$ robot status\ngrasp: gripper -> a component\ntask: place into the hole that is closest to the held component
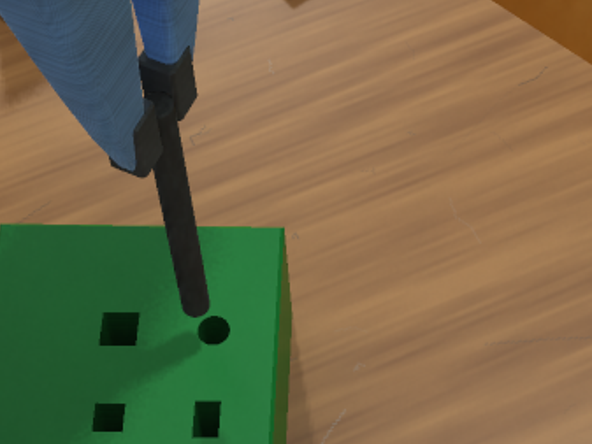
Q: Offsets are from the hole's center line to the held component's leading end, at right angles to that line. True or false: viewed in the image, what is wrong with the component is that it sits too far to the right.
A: False
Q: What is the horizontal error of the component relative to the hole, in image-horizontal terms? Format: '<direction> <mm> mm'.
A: left 2.7 mm
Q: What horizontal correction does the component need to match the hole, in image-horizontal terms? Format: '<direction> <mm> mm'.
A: right 2.7 mm
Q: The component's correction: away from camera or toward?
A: Away from the camera.
